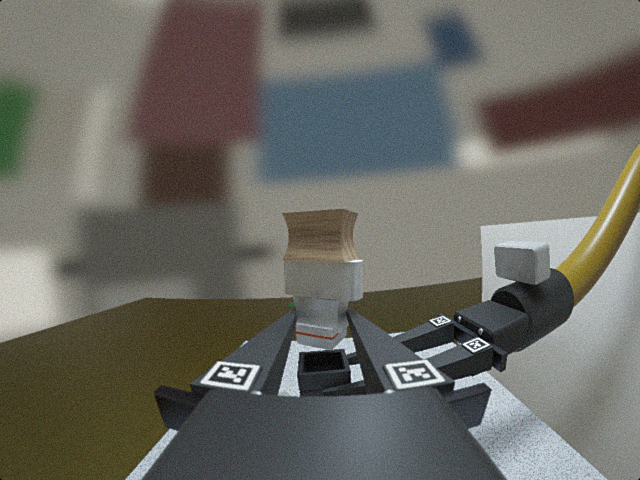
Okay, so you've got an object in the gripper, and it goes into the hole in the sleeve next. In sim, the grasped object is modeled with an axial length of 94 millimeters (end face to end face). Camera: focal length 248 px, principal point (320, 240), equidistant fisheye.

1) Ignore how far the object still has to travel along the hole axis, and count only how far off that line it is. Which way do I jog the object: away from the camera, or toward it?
toward
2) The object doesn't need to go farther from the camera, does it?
No, it doesn't.
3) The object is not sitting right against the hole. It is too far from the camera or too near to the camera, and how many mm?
Too far from the camera, by 3.5 mm.
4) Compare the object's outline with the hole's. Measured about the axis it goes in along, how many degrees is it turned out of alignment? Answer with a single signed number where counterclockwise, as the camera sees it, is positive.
-28 degrees
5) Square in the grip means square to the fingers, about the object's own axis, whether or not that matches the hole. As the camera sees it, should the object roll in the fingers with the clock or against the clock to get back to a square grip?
against the clock
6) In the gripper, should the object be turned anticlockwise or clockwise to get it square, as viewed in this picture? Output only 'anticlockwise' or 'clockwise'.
anticlockwise
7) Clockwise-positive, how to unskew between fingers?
-25°
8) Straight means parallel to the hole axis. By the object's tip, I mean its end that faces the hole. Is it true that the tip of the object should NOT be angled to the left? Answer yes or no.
yes
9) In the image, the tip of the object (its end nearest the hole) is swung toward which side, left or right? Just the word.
left
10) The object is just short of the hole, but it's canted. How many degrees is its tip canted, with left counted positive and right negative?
+4°
